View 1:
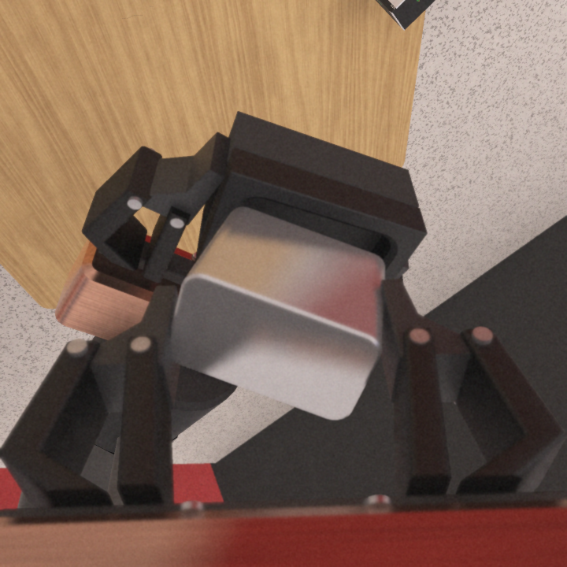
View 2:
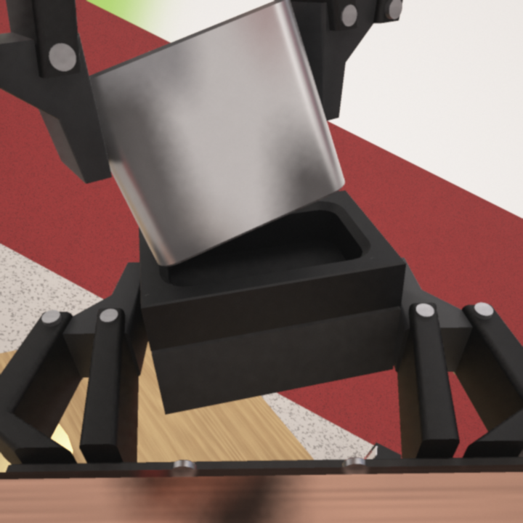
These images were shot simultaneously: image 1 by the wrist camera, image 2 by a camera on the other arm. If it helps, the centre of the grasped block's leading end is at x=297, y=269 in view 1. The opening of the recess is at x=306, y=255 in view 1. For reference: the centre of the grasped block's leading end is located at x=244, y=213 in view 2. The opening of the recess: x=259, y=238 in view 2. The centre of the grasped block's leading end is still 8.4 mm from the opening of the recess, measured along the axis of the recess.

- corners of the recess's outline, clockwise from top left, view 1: x=246, y=197, x=398, y=243, x=356, y=303, x=218, y=266
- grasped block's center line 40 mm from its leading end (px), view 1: x=272, y=341
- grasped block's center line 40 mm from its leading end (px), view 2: x=183, y=61
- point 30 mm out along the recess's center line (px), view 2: x=253, y=132
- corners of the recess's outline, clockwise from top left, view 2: x=162, y=226, x=332, y=201, x=369, y=252, x=168, y=285
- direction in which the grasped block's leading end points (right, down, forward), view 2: [0.34, 0.84, 0.42]
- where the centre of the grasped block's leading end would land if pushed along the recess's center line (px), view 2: x=246, y=240
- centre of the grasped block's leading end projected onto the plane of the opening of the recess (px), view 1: x=296, y=251
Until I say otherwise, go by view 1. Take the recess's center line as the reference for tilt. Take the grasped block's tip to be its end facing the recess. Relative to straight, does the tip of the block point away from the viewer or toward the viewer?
away
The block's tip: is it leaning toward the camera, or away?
away
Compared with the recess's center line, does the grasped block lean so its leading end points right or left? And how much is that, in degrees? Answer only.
right, 10°
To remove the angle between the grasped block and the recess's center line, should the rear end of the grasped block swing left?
no
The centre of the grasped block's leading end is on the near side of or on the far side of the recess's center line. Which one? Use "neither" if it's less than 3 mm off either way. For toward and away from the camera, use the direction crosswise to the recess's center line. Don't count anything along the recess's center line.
neither
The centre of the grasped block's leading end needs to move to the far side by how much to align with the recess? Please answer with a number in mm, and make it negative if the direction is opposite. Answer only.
1.7
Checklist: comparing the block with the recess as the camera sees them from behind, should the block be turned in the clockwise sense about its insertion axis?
Yes
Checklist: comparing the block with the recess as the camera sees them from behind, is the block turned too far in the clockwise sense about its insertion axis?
No
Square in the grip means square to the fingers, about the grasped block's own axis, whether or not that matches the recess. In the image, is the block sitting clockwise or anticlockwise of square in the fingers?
clockwise
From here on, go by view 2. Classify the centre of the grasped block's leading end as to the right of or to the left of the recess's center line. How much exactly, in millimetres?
left, 3.6 mm
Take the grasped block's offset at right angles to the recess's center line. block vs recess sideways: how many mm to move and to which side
3.6 mm, right
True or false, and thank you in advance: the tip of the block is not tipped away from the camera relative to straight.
True
